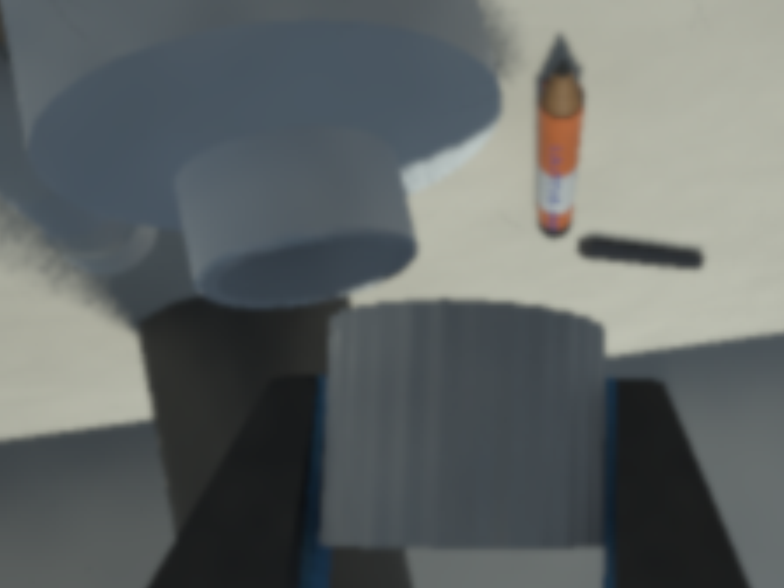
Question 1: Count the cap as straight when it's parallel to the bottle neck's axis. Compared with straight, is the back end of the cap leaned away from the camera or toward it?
Away from the camera

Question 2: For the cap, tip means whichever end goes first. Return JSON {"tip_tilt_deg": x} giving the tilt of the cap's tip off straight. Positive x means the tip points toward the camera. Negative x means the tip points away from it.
{"tip_tilt_deg": 3}

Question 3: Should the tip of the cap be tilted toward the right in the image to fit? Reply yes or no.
no

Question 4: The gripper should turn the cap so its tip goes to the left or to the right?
So the tip goes to the left.

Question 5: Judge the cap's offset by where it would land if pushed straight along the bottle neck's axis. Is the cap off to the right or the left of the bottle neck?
It's off to the right.

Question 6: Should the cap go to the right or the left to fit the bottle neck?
It should go to the left.

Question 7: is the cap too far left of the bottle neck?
no
